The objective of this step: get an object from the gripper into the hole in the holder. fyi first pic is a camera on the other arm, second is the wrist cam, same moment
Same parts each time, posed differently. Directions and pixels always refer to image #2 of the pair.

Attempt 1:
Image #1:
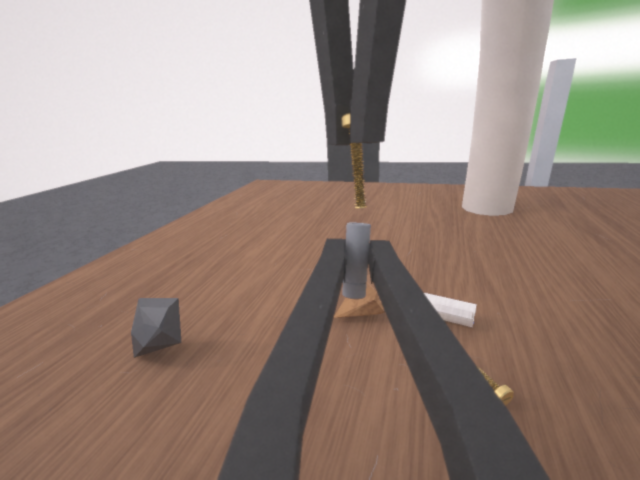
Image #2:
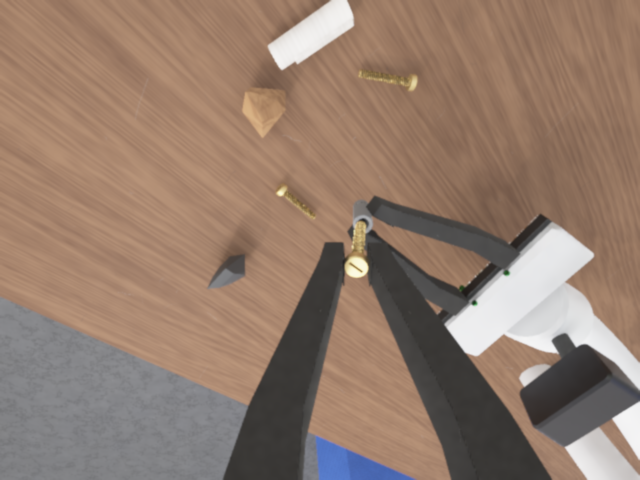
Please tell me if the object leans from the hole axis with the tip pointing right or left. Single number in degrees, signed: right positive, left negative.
5
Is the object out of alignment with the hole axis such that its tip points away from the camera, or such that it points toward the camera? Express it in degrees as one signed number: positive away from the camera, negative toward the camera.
-7
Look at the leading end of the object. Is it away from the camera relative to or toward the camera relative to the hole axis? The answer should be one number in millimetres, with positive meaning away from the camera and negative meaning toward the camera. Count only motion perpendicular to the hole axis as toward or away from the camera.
-2.0
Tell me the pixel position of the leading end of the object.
[360, 225]
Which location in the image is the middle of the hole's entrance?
[362, 224]

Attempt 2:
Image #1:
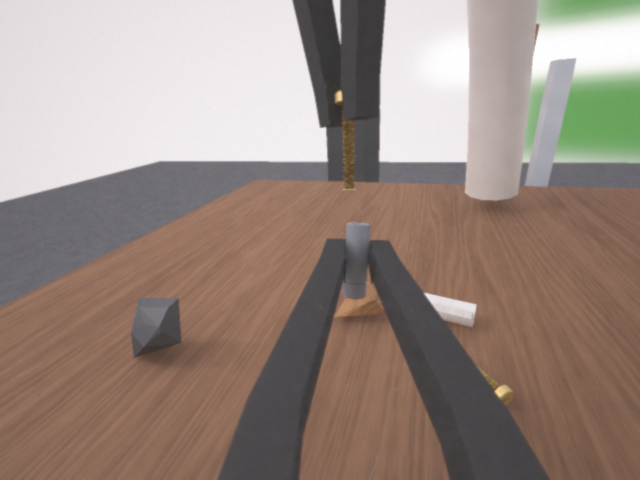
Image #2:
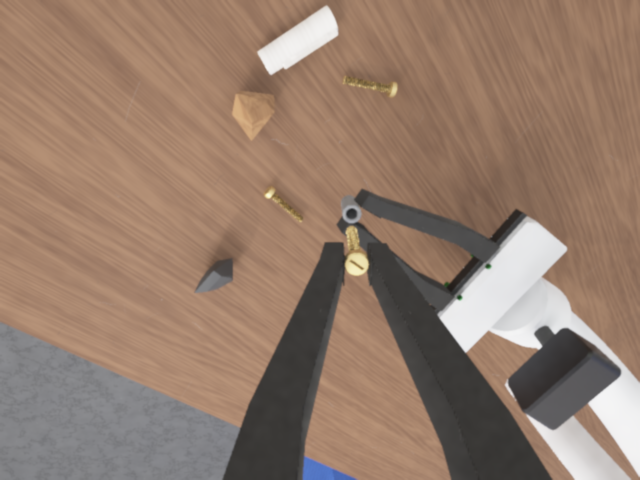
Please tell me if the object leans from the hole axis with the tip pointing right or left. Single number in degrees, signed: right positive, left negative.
0
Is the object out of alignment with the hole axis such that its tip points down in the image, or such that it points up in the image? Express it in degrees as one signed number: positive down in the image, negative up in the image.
-5
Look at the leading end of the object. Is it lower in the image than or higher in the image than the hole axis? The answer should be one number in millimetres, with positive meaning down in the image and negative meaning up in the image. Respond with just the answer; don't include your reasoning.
6.2
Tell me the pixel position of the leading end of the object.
[351, 230]
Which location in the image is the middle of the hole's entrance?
[351, 214]

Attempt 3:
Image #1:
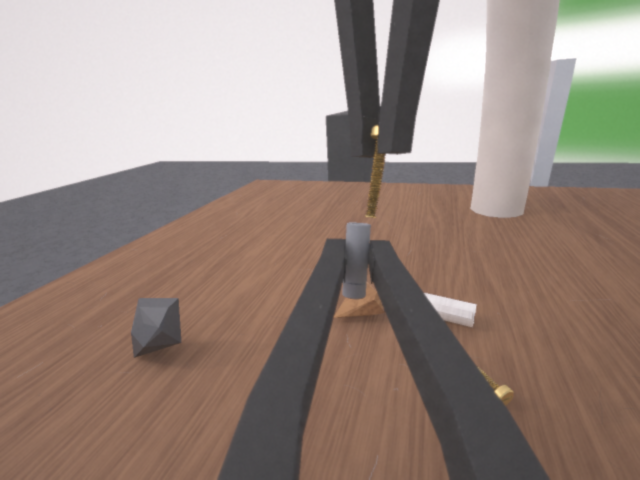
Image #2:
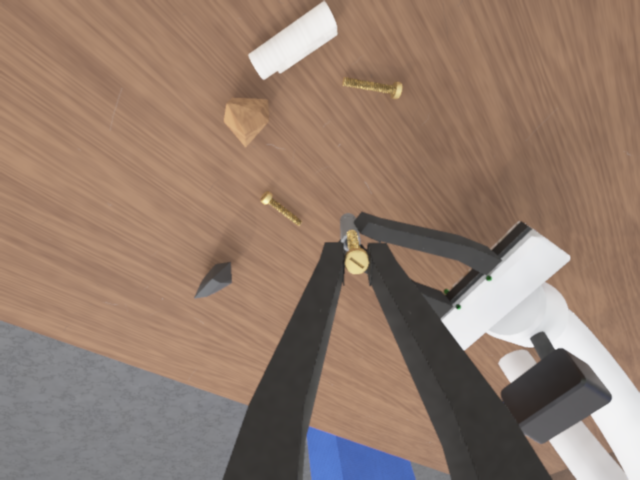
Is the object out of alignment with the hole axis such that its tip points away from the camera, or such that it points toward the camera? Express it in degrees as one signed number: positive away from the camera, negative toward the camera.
6
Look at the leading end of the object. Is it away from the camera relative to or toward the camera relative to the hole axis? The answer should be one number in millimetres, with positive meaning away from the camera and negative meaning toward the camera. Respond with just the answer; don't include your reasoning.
-6.7
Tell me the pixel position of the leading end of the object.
[351, 234]
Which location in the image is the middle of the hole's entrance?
[350, 242]

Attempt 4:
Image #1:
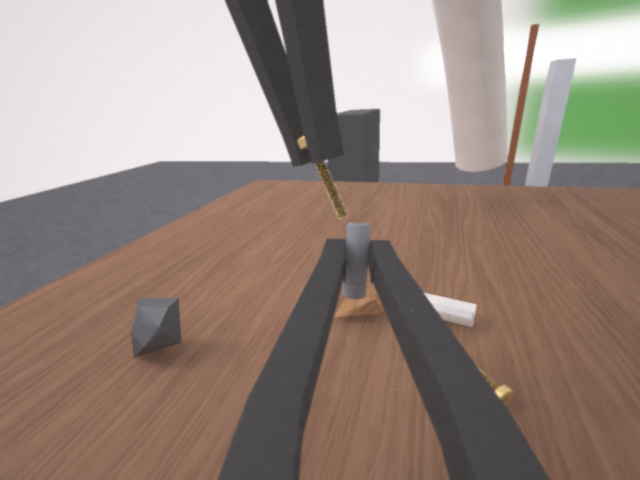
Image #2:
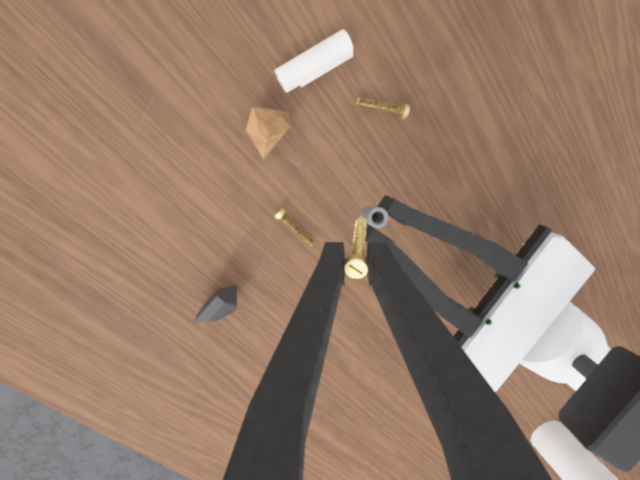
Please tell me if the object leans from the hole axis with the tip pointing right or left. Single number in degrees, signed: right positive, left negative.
9
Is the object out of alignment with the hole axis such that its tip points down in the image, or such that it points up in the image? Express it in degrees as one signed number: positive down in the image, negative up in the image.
-26
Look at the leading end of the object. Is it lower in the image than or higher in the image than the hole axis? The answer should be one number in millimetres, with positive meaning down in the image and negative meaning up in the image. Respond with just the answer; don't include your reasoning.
2.2
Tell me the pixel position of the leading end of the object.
[361, 221]
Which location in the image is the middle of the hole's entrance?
[378, 217]

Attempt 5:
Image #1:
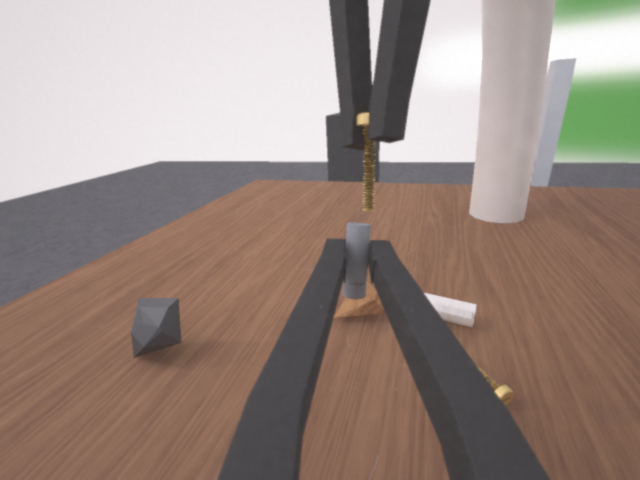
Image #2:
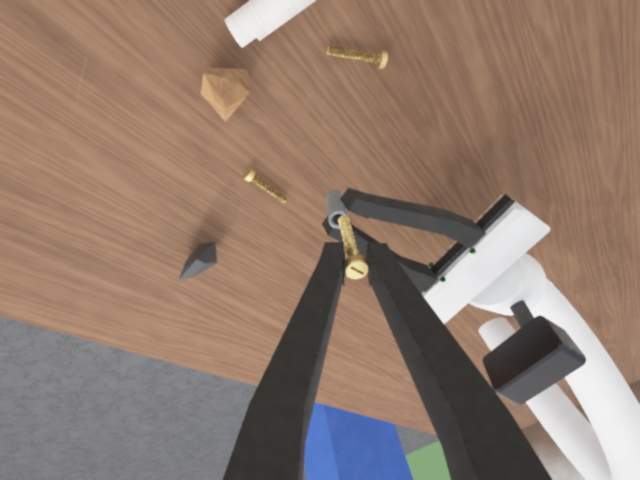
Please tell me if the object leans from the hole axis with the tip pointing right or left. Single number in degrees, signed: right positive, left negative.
-2
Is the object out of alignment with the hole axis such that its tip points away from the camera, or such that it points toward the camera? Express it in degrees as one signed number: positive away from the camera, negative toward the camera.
-8
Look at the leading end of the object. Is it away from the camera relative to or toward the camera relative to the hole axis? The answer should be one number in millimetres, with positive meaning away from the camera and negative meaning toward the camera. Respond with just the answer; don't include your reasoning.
-3.0
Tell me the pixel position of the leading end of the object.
[343, 219]
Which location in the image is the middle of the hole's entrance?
[338, 219]
